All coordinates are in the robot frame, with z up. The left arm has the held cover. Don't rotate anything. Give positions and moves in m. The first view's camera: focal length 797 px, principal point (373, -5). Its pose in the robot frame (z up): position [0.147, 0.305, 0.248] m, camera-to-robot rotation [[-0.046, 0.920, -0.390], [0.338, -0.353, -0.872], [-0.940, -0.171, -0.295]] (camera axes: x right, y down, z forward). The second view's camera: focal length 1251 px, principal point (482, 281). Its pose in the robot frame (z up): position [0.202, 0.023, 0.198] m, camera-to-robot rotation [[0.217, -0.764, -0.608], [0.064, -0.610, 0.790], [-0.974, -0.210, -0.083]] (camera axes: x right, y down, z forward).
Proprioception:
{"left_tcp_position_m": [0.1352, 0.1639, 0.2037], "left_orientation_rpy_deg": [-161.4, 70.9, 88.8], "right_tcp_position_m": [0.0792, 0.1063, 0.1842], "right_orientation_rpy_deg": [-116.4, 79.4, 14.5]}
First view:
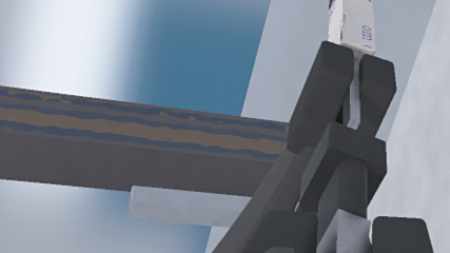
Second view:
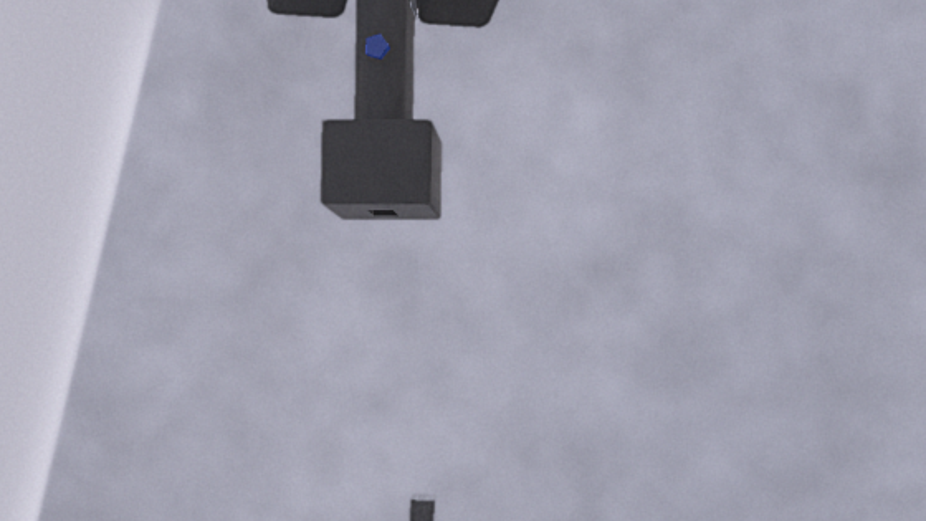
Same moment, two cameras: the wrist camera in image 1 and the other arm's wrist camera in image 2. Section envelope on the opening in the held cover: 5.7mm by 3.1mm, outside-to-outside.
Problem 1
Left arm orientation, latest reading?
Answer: [-161.4, 70.9, 88.8]
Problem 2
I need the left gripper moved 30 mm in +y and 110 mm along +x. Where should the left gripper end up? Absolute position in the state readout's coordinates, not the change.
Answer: [0.2452, 0.1939, 0.2037]
